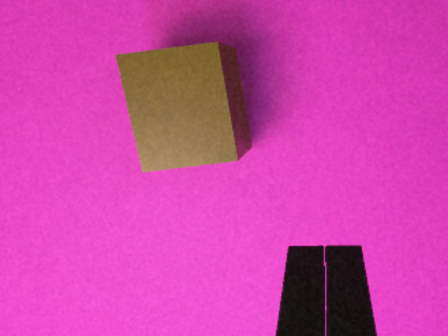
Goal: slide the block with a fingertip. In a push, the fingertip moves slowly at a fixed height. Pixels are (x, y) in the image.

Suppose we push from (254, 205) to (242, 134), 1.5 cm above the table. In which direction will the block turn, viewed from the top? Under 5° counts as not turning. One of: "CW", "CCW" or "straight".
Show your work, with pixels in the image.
In the image, it goes mostly up.
The center of mass is at (192, 106).
The push's line passes right of the center of mass.
Pushing up, right of the center of mass, turns it counterclockwise.
Answer: CCW
